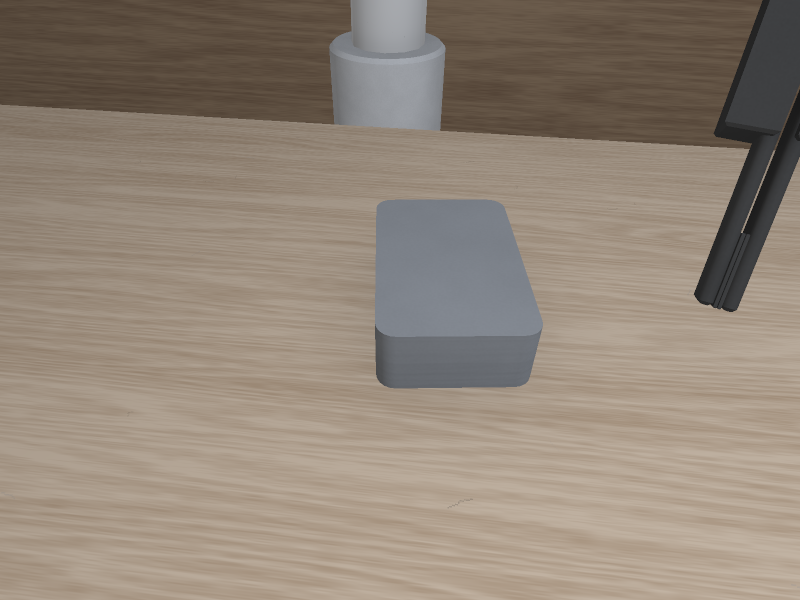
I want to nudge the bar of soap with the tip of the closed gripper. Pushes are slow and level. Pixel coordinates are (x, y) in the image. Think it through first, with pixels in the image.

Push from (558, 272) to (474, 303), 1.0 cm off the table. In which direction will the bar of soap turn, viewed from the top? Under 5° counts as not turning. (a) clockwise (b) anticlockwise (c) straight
Center of mass: (446, 283)
Looking along the push, its line passes 1.2 cm left of the center of mass.
Pushing on the left turns it clockwise.
Answer: a
